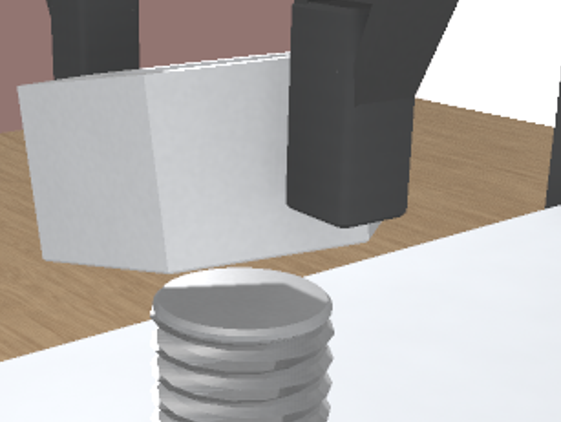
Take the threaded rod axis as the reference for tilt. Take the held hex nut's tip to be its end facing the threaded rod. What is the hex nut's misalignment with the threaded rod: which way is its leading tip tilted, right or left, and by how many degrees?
Right, 7 degrees

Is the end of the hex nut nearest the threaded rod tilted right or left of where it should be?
right

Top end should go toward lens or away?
toward

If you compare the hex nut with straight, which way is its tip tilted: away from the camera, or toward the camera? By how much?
Toward the camera, 8 degrees

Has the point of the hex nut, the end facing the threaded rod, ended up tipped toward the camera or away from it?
Toward the camera

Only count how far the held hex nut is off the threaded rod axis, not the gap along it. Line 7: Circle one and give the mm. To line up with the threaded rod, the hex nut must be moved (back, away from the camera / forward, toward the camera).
Back, away from the camera, 3.5 mm

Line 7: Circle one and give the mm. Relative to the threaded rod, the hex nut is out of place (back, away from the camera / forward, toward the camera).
Forward, toward the camera, 3.5 mm

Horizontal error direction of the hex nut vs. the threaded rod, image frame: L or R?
L

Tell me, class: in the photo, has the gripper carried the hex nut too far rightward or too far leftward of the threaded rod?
It has carried it too far leftward.

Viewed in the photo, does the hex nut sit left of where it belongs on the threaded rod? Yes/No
Yes
